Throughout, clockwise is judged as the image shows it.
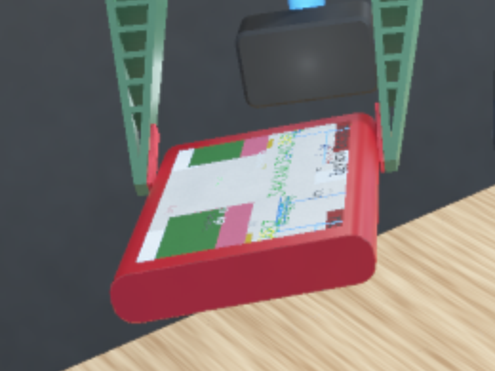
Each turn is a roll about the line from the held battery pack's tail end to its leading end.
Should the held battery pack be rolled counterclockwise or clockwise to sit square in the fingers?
clockwise
